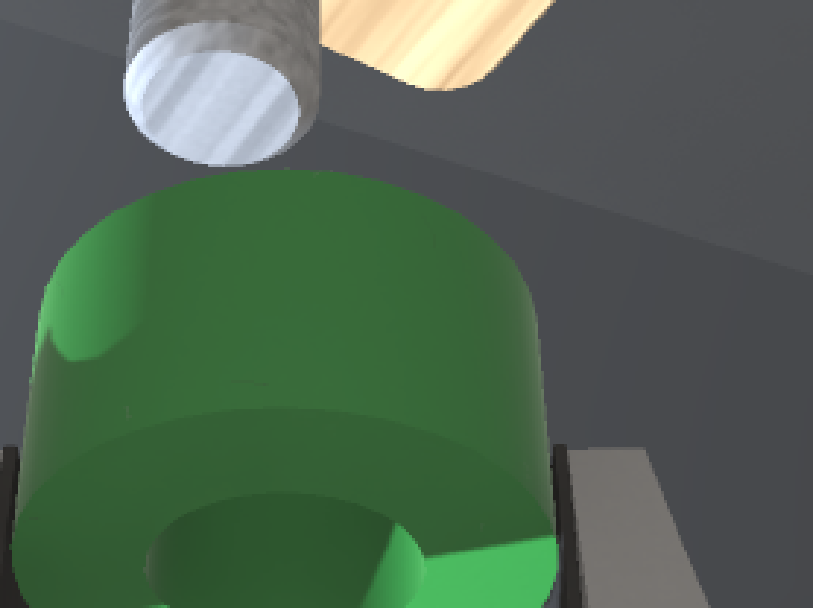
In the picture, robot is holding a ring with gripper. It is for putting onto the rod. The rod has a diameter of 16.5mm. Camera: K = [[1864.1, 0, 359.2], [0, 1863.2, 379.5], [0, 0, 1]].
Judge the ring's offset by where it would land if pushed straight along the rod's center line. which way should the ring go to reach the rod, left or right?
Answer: left
